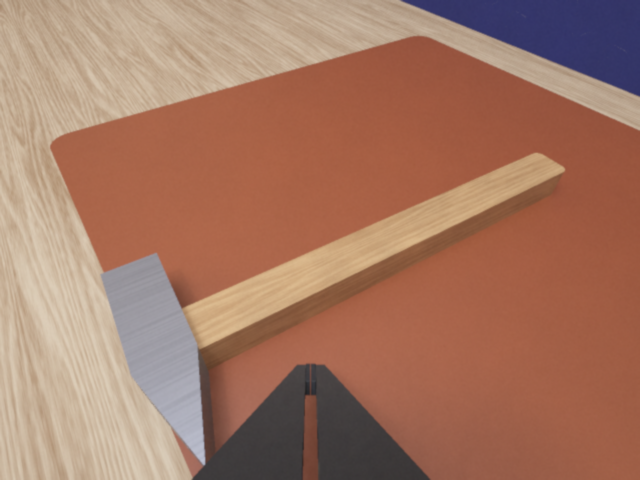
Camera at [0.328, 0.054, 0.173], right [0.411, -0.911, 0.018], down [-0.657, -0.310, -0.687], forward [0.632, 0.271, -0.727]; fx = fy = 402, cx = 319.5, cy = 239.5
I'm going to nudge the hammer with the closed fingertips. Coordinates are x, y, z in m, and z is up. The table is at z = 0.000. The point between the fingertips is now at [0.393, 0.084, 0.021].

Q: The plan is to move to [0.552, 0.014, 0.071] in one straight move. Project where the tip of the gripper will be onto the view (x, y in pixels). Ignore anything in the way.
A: [569, 111]

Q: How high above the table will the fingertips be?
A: 0.071 m

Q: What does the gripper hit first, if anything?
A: Nothing

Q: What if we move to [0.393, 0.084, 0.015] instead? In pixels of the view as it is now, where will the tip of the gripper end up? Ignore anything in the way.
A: [310, 376]

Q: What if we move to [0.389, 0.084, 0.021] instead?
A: [306, 378]

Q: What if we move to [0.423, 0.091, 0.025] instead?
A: [327, 301]
